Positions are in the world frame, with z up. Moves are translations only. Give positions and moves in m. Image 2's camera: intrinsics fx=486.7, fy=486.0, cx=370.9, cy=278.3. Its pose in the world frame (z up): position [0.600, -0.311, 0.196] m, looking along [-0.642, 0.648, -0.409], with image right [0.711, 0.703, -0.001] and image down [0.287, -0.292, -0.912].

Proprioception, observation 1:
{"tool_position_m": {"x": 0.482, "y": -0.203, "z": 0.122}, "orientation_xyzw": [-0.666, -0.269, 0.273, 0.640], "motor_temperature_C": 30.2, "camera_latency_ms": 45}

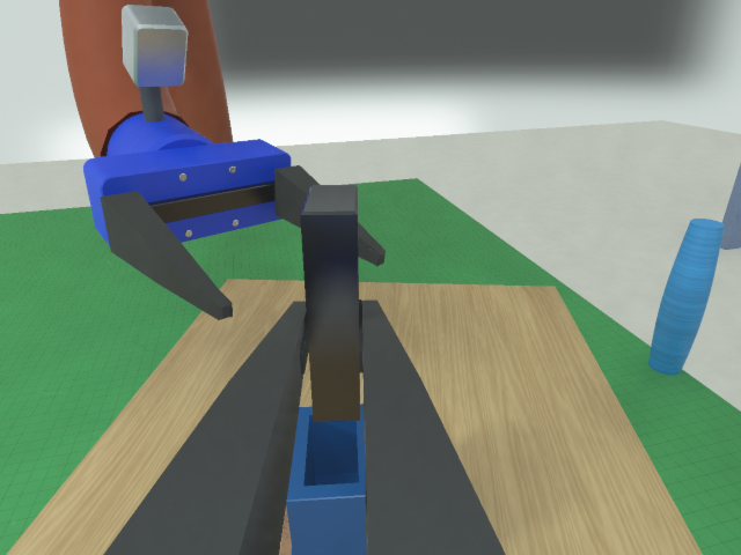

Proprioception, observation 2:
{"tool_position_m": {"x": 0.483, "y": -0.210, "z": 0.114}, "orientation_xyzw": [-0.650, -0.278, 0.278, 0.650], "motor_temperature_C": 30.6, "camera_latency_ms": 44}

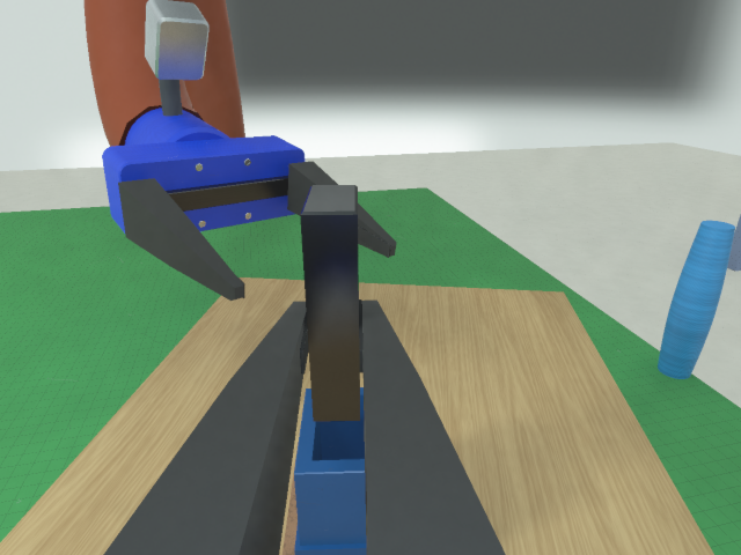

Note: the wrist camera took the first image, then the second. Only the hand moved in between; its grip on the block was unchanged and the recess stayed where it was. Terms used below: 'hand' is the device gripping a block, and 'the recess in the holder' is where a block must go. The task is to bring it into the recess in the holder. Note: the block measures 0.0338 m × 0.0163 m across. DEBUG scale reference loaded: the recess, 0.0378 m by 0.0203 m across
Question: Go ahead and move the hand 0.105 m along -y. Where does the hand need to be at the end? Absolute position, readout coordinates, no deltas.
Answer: {"x": 0.483, "y": -0.315, "z": 0.114}
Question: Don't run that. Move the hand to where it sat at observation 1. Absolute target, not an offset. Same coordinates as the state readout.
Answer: {"x": 0.482, "y": -0.203, "z": 0.122}
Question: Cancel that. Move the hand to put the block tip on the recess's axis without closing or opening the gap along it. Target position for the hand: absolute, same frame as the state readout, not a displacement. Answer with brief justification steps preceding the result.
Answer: Now at {"x": 0.483, "y": -0.210, "z": 0.114}
Move by {"x": -0.003, "y": 0.003, "z": 0.000}
x: 0.483 - 0.003 = 0.480
y: -0.210 + 0.003 = -0.207
z: 0.114 + 0.000 = 0.114
=> {"x": 0.480, "y": -0.207, "z": 0.114}
